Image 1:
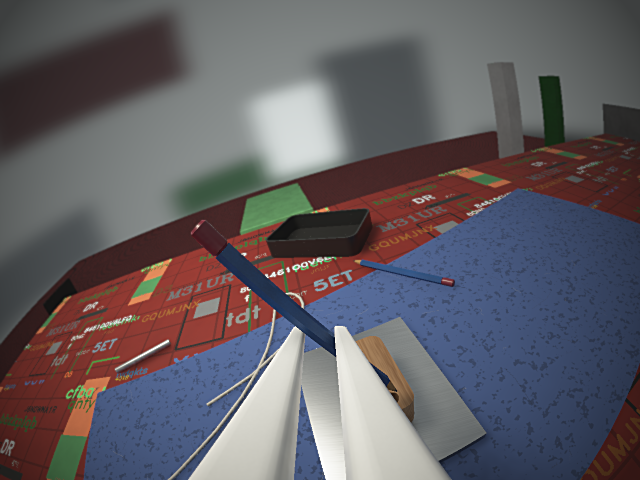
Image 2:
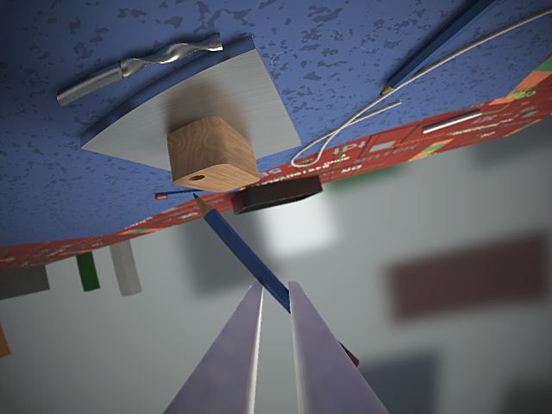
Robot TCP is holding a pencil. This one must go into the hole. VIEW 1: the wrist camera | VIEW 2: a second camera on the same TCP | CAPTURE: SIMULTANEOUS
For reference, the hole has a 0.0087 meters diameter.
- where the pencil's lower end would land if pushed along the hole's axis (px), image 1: (397, 397)
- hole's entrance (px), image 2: (196, 178)
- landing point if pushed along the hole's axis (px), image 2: (190, 179)

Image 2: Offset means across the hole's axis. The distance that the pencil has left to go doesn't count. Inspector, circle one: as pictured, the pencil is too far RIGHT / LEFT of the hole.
Left
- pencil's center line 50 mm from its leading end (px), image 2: (257, 268)

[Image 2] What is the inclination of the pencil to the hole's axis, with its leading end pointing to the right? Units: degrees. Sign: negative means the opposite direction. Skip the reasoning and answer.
-26

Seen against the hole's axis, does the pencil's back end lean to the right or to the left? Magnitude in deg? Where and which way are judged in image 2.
right, 26°
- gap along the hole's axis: 7.5 mm
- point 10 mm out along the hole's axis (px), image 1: (390, 389)
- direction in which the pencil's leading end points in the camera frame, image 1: [0.67, 0.68, 0.31]
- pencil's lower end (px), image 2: (193, 193)
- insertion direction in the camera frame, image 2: [-0.25, -0.97, 0.08]
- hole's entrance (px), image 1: (391, 398)
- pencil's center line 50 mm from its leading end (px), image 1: (339, 349)
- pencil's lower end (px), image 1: (396, 391)

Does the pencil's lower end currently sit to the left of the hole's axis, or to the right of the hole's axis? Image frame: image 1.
right
